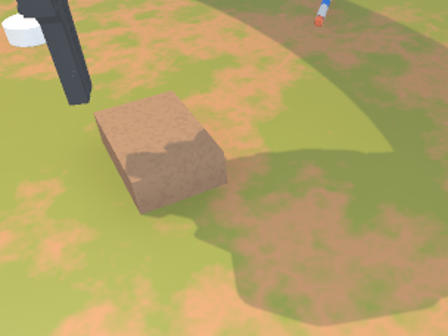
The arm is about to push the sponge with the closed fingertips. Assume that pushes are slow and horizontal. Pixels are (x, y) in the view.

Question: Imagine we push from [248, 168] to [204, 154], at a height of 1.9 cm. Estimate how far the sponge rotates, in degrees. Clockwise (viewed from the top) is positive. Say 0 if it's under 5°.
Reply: 0
